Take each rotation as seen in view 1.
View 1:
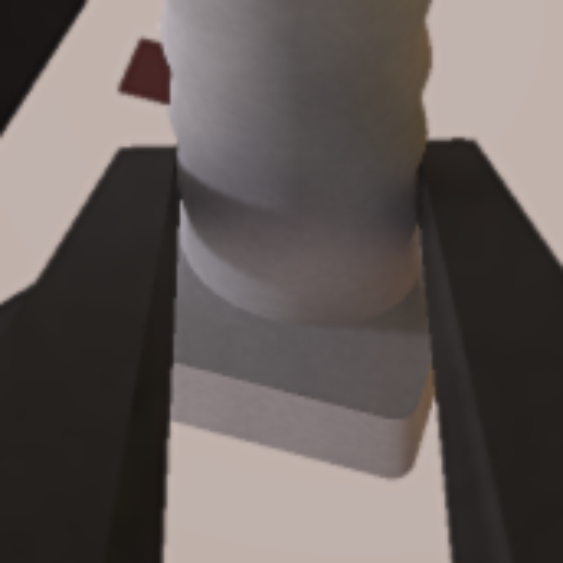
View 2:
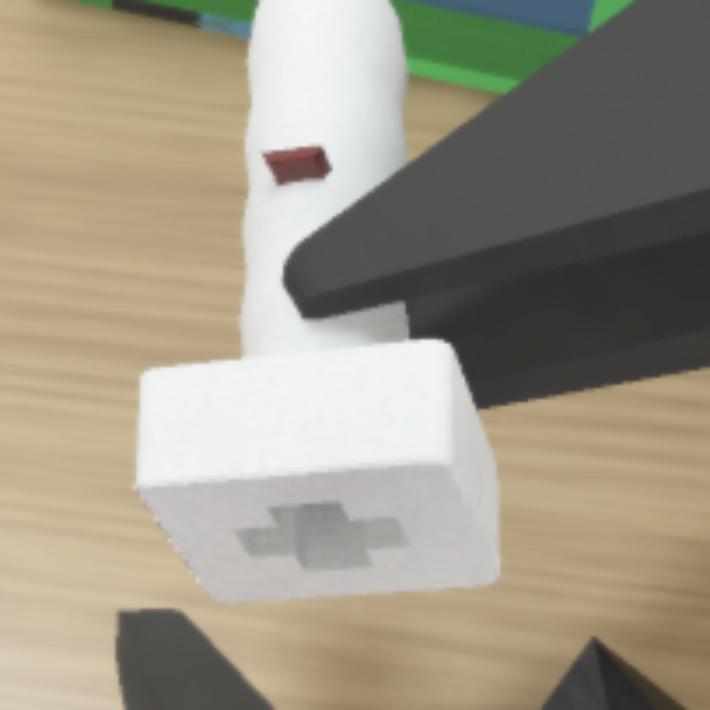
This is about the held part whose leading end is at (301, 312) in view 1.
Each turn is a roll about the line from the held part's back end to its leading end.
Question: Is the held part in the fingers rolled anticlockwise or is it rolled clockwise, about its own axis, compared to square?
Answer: clockwise
